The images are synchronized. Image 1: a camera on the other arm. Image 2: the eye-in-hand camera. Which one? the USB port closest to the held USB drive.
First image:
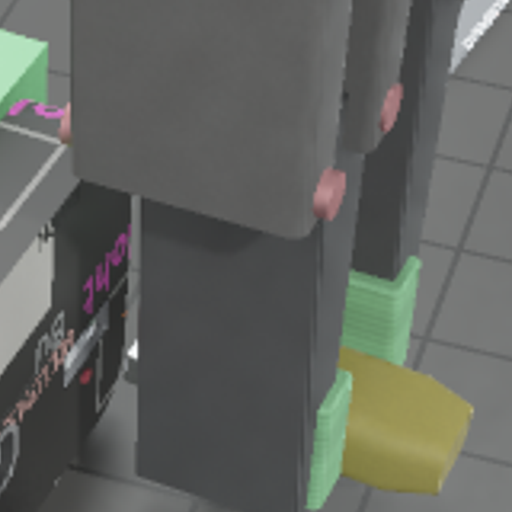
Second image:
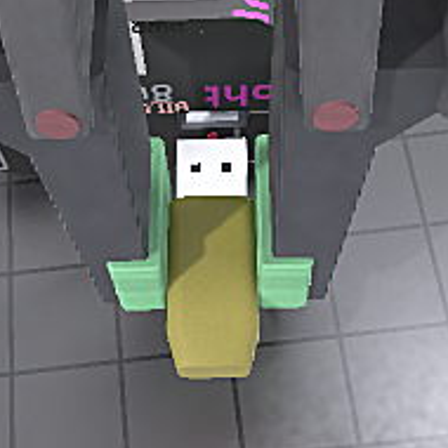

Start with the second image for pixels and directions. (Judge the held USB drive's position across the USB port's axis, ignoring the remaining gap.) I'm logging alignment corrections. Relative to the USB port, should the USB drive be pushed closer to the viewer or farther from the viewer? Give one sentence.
It should be pushed farther from the viewer.
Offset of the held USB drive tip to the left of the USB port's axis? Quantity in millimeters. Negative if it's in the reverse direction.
0
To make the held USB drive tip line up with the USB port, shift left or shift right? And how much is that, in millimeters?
0 mm
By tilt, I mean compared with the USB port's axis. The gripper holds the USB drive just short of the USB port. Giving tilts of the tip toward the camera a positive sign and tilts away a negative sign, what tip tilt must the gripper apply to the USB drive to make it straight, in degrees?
-3°
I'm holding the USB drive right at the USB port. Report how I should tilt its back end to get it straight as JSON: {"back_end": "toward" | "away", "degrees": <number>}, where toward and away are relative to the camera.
{"back_end": "toward", "degrees": 3}
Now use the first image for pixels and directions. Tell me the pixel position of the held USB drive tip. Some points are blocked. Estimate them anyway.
(144, 338)
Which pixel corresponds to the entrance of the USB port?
(86, 343)
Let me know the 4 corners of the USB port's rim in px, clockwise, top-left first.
(108, 297), (106, 328), (64, 389), (64, 358)
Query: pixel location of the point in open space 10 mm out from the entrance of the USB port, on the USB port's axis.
(159, 367)
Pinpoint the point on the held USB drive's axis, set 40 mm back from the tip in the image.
(451, 450)
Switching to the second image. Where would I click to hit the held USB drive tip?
(211, 144)
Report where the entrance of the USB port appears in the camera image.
(212, 119)
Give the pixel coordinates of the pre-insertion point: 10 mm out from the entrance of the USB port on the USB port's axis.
(212, 167)
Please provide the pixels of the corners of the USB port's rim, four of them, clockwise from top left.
(176, 112), (246, 110), (246, 126), (178, 128)
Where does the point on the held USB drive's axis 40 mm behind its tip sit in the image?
(213, 369)
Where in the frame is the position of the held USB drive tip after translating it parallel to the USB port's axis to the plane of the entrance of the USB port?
(211, 107)
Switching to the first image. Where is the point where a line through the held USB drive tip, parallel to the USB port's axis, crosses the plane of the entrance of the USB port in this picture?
(86, 319)
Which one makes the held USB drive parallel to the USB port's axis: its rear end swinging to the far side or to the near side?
Near side
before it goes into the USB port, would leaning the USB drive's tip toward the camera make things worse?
yes
